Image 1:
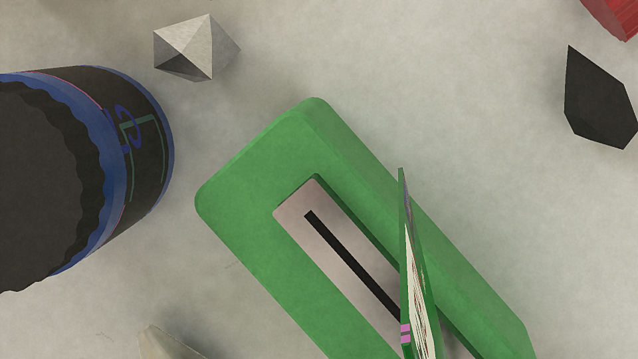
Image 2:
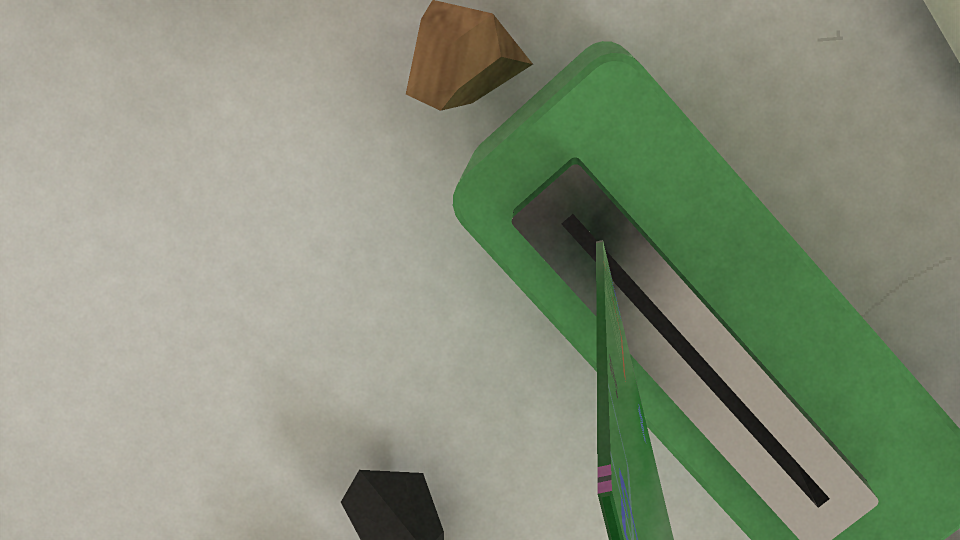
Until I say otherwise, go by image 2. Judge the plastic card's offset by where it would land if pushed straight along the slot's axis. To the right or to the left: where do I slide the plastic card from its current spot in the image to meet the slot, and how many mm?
To the right, 9.4 mm
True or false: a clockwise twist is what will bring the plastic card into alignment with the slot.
False
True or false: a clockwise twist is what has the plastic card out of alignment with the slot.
True
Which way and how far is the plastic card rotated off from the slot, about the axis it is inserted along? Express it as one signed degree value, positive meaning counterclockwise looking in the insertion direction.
-28°
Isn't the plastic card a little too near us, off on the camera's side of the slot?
No
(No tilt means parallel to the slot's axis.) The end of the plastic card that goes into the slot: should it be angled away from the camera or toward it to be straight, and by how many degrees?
Toward the camera, 2°
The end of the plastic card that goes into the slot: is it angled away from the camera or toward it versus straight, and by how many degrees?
Away from the camera, 2°
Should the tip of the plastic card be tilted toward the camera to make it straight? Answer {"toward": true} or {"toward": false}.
{"toward": true}
